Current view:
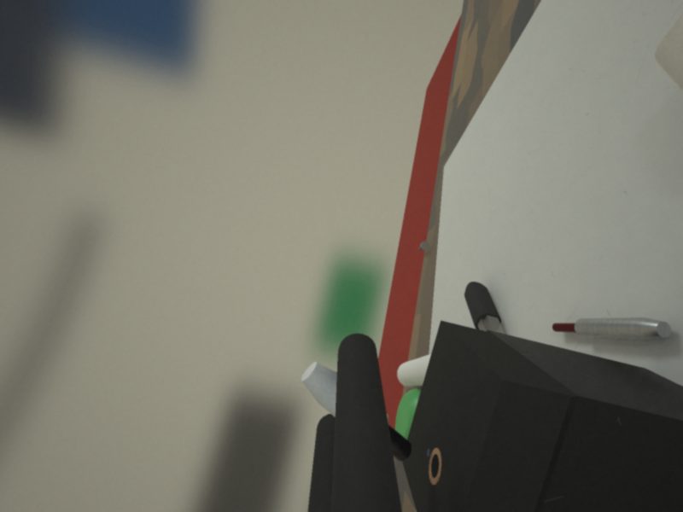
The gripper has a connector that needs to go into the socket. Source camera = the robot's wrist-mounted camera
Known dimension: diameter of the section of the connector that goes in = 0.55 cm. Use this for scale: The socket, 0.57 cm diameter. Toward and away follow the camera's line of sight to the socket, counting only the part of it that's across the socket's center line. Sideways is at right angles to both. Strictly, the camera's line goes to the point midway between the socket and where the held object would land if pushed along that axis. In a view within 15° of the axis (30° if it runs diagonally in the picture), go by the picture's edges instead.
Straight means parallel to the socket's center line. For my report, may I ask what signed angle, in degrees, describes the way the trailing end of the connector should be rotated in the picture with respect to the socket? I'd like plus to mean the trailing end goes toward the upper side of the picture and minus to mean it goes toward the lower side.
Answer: -23°
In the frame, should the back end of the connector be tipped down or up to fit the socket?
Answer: down
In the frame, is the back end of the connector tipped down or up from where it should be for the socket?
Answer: up
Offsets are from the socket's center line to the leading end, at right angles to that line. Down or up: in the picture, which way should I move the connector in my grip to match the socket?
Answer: down
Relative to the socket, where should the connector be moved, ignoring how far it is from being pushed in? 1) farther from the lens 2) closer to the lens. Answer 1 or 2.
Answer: 2
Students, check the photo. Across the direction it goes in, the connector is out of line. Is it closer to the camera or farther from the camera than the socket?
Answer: Farther
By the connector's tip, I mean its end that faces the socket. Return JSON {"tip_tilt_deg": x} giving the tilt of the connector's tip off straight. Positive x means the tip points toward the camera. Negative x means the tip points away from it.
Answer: {"tip_tilt_deg": -18}
